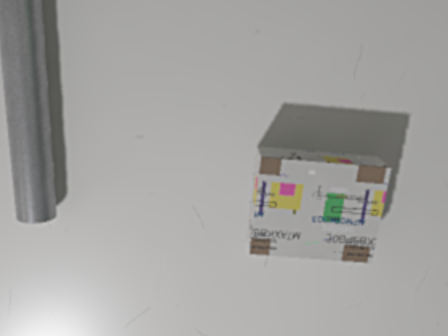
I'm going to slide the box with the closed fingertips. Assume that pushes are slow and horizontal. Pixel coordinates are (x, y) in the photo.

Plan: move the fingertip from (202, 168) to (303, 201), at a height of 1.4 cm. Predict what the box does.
It slides along with almost no turn.
